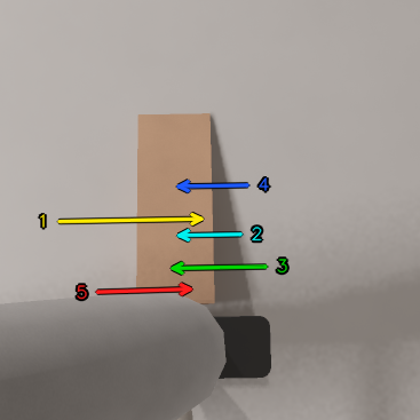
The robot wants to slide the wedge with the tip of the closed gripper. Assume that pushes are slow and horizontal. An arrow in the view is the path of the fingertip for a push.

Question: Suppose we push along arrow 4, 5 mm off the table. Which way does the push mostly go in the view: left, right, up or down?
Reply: left

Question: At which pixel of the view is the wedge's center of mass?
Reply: (175, 233)

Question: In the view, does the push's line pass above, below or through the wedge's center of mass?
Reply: Above it

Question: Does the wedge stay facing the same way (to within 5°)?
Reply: No.
